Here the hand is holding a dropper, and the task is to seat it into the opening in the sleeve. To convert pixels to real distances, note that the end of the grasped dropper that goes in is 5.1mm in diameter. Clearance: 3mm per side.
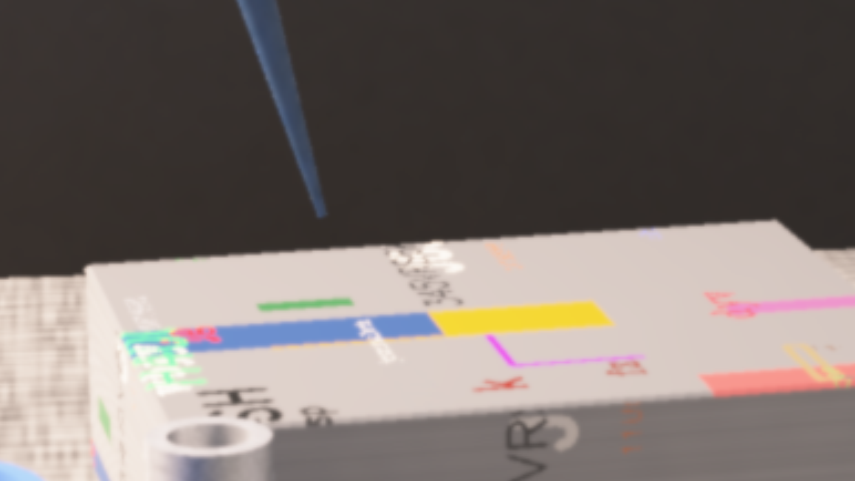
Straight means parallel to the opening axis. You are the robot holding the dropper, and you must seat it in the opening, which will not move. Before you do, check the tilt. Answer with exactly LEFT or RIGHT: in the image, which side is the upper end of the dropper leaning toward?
LEFT
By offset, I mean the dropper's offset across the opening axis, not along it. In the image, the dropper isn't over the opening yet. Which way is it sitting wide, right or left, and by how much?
Right, 15.2 mm
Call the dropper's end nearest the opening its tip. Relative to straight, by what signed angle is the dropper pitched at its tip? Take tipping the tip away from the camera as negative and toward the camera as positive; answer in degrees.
-4°
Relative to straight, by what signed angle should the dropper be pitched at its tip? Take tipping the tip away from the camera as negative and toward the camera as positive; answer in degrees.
+4°
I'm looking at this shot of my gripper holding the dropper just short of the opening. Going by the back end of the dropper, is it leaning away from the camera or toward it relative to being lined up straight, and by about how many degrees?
Toward the camera, 4°
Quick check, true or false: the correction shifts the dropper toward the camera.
False
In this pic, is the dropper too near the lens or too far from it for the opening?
Too near
